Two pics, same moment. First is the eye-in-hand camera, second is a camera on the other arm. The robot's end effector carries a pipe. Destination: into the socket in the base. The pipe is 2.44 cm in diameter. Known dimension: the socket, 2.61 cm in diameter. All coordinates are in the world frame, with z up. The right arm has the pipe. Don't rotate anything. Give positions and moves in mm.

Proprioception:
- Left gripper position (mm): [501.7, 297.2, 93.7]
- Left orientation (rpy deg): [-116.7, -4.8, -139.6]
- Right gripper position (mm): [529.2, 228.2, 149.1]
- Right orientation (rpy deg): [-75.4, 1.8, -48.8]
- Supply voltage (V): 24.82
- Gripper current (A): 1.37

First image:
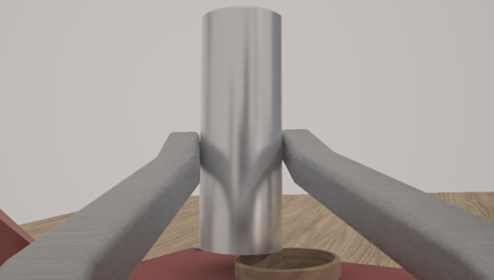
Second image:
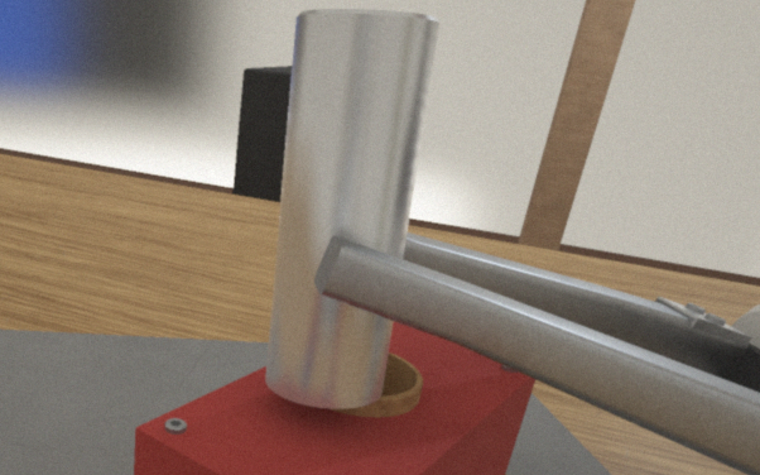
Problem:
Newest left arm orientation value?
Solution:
[-116.7, -4.8, -139.6]

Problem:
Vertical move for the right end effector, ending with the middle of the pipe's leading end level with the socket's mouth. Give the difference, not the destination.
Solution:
[0.0, 0.0, -1.5]
